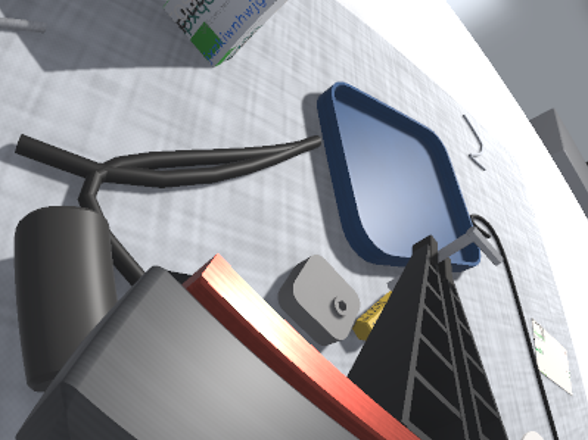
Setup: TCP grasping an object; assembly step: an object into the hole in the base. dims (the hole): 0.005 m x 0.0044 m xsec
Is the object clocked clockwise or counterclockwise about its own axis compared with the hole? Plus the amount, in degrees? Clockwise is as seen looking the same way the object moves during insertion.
Unclear from this view: somewhere between 22 degrees clockwise and 29 degrees counterclockwise. A closer look or another angle would help.
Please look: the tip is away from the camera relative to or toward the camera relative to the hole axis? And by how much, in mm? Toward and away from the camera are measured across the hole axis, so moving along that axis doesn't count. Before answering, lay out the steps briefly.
Tip at (390, 286), hole at (342, 305)
Gap along the axis ≈ 27.9 mm
Pushed straight in, it lands at (342, 308)
Its miss has a component of 1.1 px toward the camera
Scale that way ≈ 1.53 px/mm
Offset = 1.1 / 1.53 = 0.7 mm
Answer: Toward, 0.7 mm
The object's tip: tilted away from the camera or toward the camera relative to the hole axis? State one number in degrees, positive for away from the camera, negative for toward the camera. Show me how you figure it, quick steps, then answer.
Tip at (390, 286)
30 mm back along its center line: (449, 250)
If it were straight, that would be at (452, 258)
The difference has a component of 0.8 px away from the camera
At about 1.22 px/mm, that's 0.8 / 1.22 = 0.7 mm
Its tail end leans asin(0.7 / 30) = 1° that way, so its tip points toward the camera
Answer: -1
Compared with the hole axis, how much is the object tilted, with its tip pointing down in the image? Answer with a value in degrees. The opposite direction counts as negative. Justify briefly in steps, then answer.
Tip at (390, 286)
30 mm back along its center line: (449, 250)
If it were straight, that would be at (452, 258)
The difference has a component of 9.3 px up in the image
At about 2.77 px/mm, that's 9.3 / 2.77 = 3.4 mm
Its tail end leans asin(3.4 / 30) = 7° that way, so its tip points down in the image
Answer: 7
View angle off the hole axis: 48 degrees
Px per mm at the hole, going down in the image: 2.3
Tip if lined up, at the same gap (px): (390, 284)
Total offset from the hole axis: 1.1 mm
